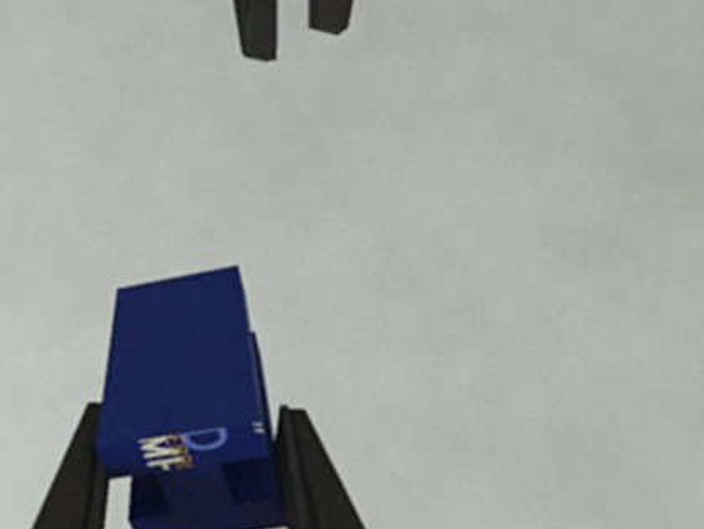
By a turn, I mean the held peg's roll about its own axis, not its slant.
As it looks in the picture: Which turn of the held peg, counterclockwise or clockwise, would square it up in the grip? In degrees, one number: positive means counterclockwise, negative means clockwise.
-15.4
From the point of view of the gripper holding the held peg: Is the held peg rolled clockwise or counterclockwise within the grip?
Counterclockwise
